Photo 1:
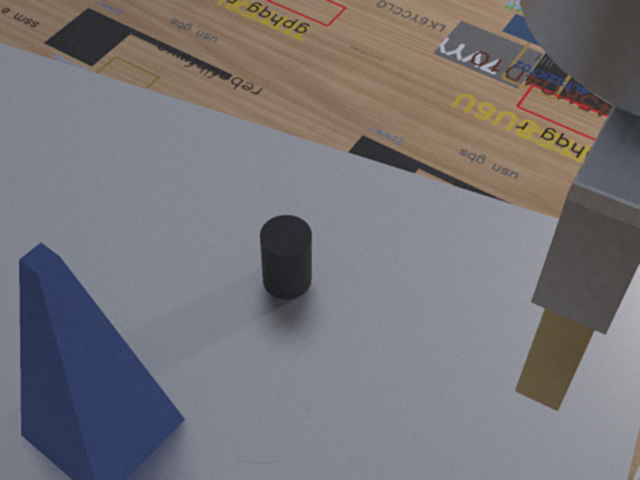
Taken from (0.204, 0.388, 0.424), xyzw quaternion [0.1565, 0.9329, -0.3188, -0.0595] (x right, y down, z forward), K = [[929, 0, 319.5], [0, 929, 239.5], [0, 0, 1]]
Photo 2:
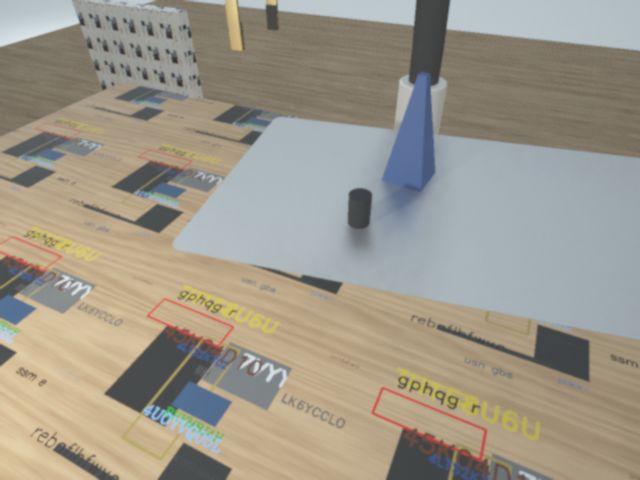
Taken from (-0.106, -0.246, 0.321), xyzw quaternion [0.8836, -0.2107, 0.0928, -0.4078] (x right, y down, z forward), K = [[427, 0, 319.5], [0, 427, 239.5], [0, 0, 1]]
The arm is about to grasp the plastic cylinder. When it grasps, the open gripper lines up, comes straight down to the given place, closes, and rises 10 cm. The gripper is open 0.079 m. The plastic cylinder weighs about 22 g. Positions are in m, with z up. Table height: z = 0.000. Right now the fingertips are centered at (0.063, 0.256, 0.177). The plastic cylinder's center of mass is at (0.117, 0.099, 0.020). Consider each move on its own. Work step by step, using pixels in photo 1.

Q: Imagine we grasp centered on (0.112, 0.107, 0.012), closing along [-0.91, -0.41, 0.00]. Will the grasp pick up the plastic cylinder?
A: Open fingertips: (244, 316) and (351, 236)
Their height above the table: 0.012 m
Way in: clear.
The fingers overlap it by 0.029 m from their tips.
Width at the pads: 0.026 m
Once gripped, the pads press on it about 15° from head-on.
Weight: about 22 g
Center of mass: (286, 257), 0.009 m horizontally from the middle of where it's gripped
The pads can hold that.
Answer: Yes

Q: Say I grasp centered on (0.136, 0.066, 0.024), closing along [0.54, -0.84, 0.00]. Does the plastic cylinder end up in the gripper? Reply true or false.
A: Open fingertips: (183, 183) and (291, 251)
Their height above the table: 0.024 m
Way in: a finger hits the plastic cylinder at (301, 228).
Answer: false

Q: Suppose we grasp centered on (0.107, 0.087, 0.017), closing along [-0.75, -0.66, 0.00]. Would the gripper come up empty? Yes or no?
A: Open fingertips: (259, 290) and (330, 193)
Their height above the table: 0.017 m
Way in: clear.
The fingers overlap it by 0.023 m from their tips.
Width at the pads: 0.027 m
Once gripped, the pads press on it head-on.
Weight: about 22 g
Center of mass: (286, 257), 0.003 m horizontally from the middle of where it's gripped
The pads can hold that.
Answer: No
